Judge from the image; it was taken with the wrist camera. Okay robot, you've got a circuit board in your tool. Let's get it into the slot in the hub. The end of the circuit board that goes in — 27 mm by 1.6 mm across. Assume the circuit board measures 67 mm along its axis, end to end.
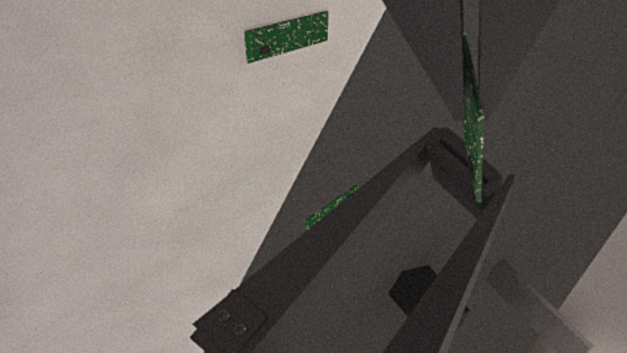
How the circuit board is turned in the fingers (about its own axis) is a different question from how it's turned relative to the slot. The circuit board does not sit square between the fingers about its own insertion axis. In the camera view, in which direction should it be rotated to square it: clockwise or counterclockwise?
Clockwise
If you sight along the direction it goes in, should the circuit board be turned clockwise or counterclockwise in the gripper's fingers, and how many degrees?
Clockwise, 10 degrees
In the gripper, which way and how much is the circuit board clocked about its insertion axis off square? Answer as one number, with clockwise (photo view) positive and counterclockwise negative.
-10°
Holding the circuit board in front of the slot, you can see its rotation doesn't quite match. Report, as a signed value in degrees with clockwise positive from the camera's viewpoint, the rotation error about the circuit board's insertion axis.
+36 degrees
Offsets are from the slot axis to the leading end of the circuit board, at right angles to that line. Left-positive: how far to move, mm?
3 mm
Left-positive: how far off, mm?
-3 mm
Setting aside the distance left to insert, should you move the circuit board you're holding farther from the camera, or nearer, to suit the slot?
Farther
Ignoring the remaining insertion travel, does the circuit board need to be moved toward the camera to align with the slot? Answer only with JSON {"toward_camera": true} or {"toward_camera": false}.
{"toward_camera": false}
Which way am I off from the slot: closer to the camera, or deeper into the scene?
Closer to the camera.
